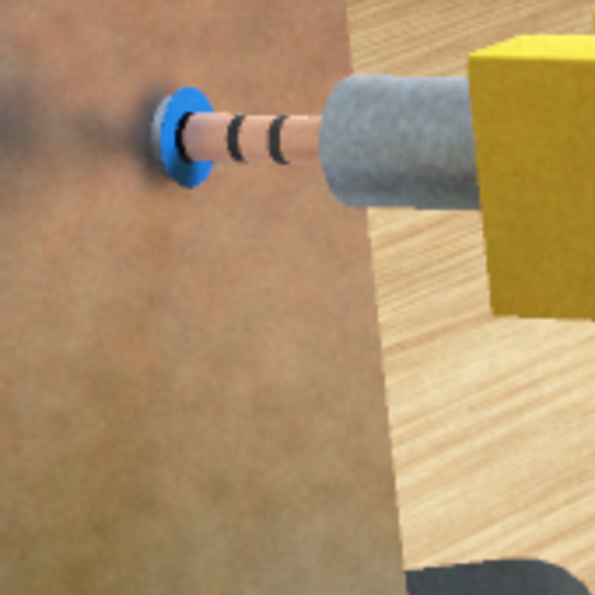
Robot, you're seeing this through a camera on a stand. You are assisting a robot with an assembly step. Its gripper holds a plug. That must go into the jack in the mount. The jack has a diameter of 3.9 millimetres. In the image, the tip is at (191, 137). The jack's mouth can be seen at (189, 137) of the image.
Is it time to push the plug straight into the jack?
Yes. It's lined up and straight, so push it straight in.
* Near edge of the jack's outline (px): (174, 137)
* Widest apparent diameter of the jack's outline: 52 px
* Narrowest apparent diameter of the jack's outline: 29 px
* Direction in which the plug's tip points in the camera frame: [-0.93, -0.04, 0.37]

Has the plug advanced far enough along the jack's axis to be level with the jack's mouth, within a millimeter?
Yes
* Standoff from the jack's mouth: 0.0 cm
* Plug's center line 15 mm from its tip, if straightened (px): (367, 141)
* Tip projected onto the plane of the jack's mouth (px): (189, 137)
